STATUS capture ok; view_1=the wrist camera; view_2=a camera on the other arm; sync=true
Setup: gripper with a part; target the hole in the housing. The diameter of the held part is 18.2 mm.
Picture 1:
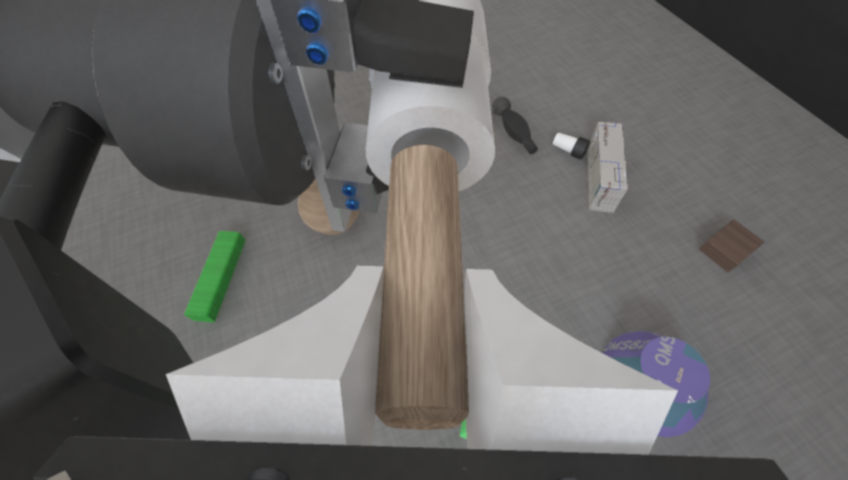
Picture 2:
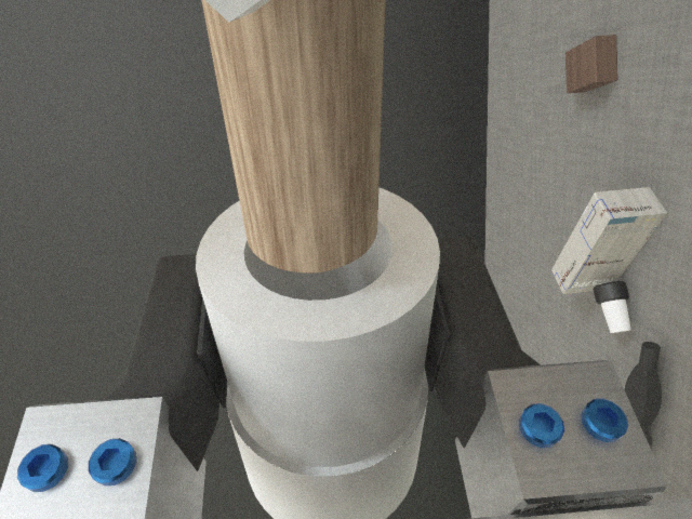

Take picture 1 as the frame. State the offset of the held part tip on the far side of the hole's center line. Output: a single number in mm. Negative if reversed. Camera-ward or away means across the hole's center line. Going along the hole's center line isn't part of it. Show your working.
Picture 1: tip at (423, 163), hole at (430, 157)
Picture 2: tip at (312, 238), hole at (318, 246)
Let g be the gap along the axis, d the offset away from picture 1's camera, and s the offset to the right in picture 1
s ≈ -1.7 mm
In picture 1 it looks 1.7 mm out along the axis: 0.74 g + 0.68 d + 0.01 s = 1.7
In picture 2 it looks -0.7 mm across the axis (right is positive): 1.0 d - 0.02 s = -0.7
Solving: g = 3.0 mm, d = -0.7 mm
=> -0.7

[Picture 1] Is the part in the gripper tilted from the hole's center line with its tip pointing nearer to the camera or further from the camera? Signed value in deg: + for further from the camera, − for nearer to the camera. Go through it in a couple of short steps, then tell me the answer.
Tip at (423, 163)
50 mm back along its center line: (422, 343)
If it were straight, that would be at (422, 343)
The difference has a component of 0.0 px nearer to the camera
At about 1.43 px/mm, that's 0.0 / 1.43 = 0.0 mm
Its rear end leans asin(0.0 / 50) = 0° that way
=> 0

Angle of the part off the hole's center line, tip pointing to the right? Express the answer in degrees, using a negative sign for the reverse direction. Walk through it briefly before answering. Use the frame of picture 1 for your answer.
Tip at (423, 163)
50 mm back along its center line: (422, 343)
If it were straight, that would be at (422, 343)
The difference has a component of 0.0 px to the right
At about 4.75 px/mm, that's 0.0 / 4.75 = 0.0 mm
Its rear end leans asin(0.0 / 50) = 0° that way
=> 0

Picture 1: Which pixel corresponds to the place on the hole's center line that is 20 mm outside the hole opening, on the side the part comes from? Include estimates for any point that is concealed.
(430, 216)

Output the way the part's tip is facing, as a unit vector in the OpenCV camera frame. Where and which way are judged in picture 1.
[0.01, -0.86, 0.52]

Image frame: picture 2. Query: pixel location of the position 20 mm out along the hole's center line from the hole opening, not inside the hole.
(310, 123)

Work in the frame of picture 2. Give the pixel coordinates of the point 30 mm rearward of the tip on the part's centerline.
(296, 15)

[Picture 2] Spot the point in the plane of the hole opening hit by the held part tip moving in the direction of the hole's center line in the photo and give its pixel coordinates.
(314, 254)

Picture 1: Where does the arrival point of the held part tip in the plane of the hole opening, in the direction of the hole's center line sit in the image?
(424, 155)

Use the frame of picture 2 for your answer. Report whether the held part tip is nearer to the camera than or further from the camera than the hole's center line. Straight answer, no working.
nearer

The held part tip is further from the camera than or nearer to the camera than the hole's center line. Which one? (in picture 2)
nearer
